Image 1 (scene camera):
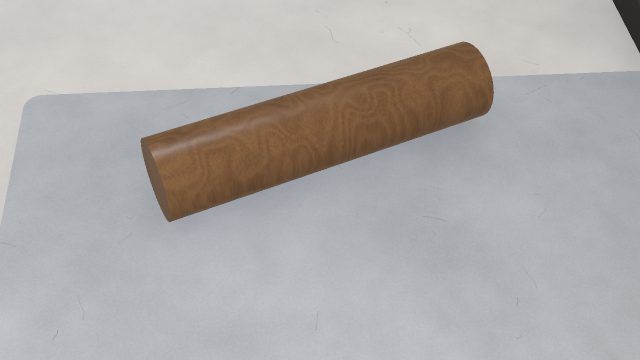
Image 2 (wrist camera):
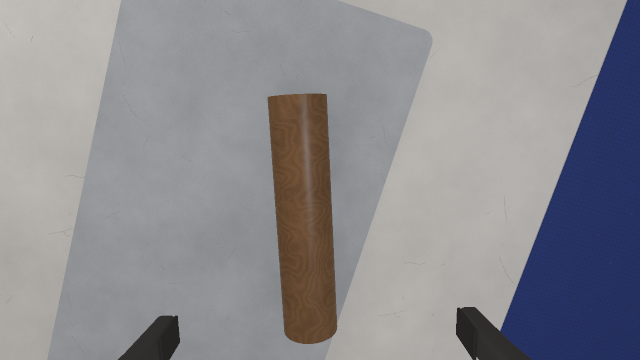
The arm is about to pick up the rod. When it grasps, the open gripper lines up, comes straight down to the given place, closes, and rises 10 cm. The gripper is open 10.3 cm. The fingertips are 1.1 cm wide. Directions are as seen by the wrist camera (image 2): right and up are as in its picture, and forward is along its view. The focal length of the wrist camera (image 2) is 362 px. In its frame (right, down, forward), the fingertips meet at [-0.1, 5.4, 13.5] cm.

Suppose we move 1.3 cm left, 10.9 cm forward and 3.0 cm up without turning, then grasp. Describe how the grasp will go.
It's held firmly, and lifts cleanly.
